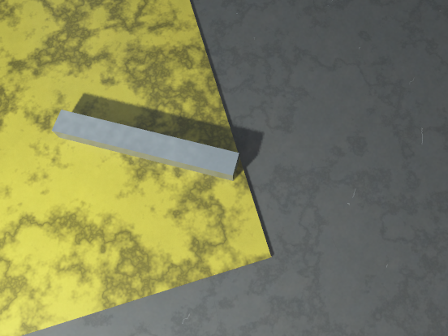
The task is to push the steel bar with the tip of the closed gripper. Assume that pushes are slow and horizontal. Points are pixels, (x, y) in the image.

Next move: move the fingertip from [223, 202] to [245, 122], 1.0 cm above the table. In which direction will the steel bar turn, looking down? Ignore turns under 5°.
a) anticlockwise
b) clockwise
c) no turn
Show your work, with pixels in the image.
In the image, it goes mostly up.
The center of mass is at [146, 145].
The push's line passes right of the center of mass.
Pushing up, right of the center of mass, turns it counterclockwise.
Answer: a
